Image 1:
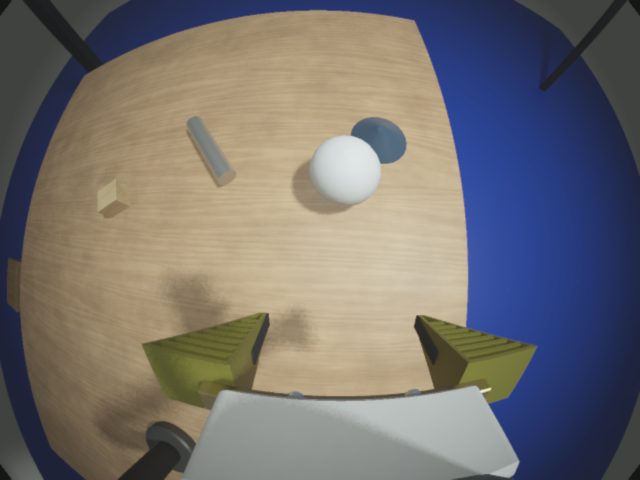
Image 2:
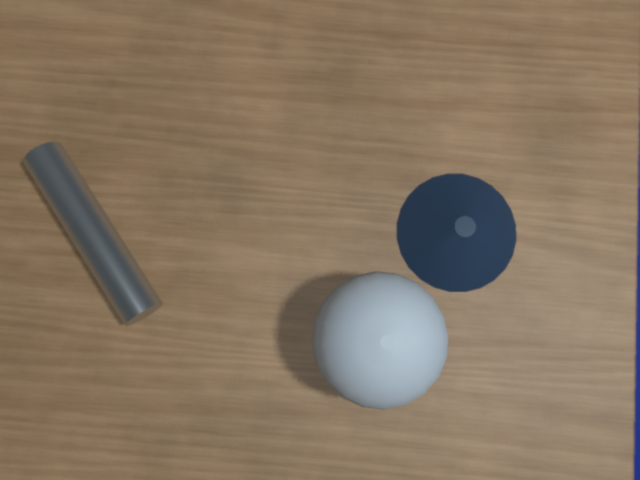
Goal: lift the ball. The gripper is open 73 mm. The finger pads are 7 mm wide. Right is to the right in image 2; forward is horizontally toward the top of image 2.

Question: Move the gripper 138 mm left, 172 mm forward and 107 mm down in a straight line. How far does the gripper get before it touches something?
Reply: All the way
